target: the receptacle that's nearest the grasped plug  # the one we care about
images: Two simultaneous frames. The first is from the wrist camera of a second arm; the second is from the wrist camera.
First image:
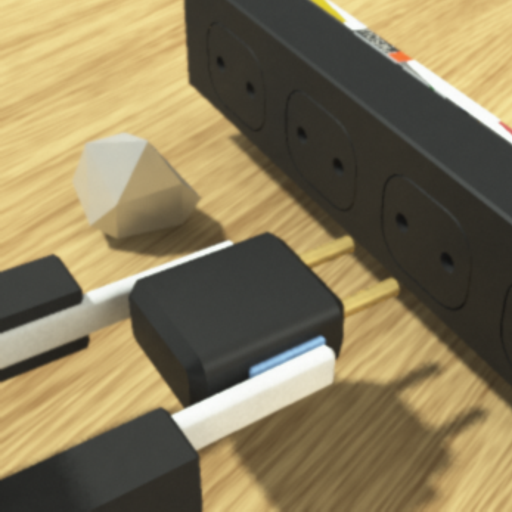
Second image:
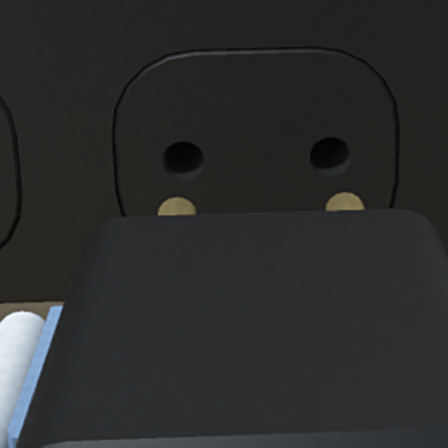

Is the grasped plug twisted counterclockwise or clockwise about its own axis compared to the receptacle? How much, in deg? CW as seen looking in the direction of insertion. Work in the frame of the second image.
0.0 degrees
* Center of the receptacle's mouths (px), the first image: [424, 242]
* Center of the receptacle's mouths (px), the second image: [257, 158]
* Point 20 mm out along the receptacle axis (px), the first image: [358, 269]
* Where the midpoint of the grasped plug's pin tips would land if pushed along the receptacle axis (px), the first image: [424, 242]
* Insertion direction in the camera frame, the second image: [-0.04, -0.27, 0.96]
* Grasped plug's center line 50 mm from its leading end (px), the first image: [181, 344]
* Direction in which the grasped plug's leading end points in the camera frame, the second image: [-0.03, -0.27, 0.96]
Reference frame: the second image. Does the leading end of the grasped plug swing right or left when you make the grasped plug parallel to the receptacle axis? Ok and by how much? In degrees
Left, 0.2 degrees
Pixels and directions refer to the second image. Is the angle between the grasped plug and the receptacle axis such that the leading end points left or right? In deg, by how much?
Right, 0.2 degrees
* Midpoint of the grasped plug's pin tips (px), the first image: [372, 264]
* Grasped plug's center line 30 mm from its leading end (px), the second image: [265, 361]
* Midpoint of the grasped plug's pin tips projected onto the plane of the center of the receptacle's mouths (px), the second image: [259, 157]
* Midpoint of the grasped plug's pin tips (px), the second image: [261, 210]
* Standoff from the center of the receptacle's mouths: 16.1 mm
